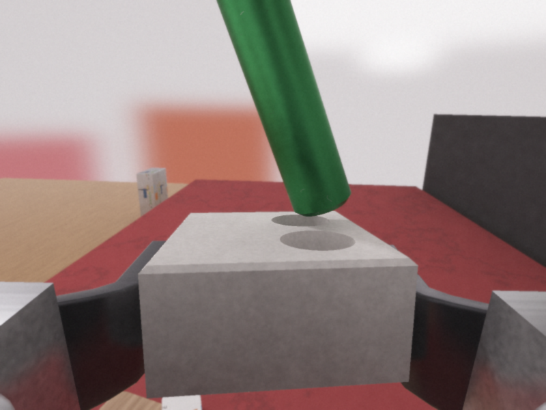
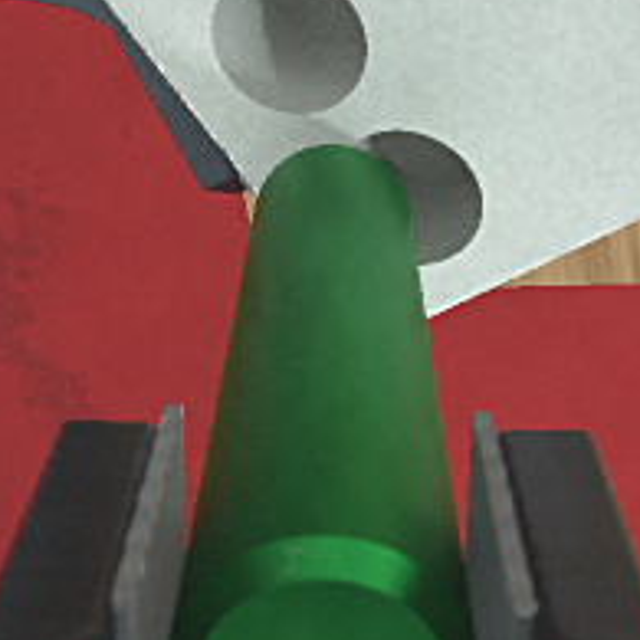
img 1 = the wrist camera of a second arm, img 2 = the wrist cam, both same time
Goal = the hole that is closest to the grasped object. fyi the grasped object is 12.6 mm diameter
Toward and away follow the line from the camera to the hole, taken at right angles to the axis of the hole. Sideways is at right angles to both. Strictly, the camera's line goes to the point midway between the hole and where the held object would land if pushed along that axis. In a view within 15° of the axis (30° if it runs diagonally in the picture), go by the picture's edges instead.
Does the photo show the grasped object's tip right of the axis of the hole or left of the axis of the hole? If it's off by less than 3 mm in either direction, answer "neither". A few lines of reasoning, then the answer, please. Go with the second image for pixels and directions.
Leading end at (332, 216), hole at (406, 199)
Gap along the axis ≈ 3.6 mm
Pushed straight in, it lands at (343, 194)
Its miss has a component of 58.9 px left
Scale that way ≈ 12.17 px/mm
Offset = 58.9 / 12.17 = 4.8 mm
Final answer: Left
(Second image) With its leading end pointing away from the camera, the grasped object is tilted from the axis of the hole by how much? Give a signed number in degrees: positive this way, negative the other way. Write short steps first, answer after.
If it were straight, the grasped object would be seen about 35° from end-on
It's seen about 16° from end-on
Its back end leans 35 - 16 = 19° closer to the camera, so its leading end points farther from the camera
Final answer: +19
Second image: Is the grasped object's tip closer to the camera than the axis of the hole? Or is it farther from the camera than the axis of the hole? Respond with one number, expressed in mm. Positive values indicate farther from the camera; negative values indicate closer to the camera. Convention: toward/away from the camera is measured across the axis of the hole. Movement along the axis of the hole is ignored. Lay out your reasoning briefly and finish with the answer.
The second image: leading end at (332, 216), hole at (406, 199)
The first image: leading end at (323, 205), hole at (300, 219)
Let g be the gap along the axis, d the offset away from the second image's camera, and s the offset to the right in the second image
s ≈ -4.8 mm
In the second image it looks 3.7 mm out along the axis: 0.55 g + 0.84 d + 0.03 s = 3.7
In the first image it looks 3.1 mm out along the axis: 0.98 g + 0.14 d + 0.15 s = 3.1
Solving: g = 3.6 mm, d = 2.2 mm
Final answer: +2.2
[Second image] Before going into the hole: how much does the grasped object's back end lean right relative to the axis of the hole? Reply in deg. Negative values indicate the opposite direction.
+8
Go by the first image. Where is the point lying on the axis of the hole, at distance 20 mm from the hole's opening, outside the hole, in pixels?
(301, 127)
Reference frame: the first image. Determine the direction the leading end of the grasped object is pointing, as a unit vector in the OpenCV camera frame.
[0.35, 0.90, 0.25]
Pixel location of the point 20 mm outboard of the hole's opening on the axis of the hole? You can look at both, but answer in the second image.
(344, 340)
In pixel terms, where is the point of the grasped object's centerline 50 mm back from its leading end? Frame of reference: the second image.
(326, 495)
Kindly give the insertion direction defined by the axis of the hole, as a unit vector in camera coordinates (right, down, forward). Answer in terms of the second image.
[0.25, -0.53, 0.81]
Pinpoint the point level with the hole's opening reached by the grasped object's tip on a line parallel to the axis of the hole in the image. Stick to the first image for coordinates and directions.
(323, 222)
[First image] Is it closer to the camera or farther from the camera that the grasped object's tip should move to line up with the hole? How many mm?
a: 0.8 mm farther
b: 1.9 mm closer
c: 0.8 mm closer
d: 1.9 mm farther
d
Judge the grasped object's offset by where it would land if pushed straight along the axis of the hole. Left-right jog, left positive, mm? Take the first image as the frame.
5.0 mm
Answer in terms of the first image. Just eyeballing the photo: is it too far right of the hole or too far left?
It's too far right.
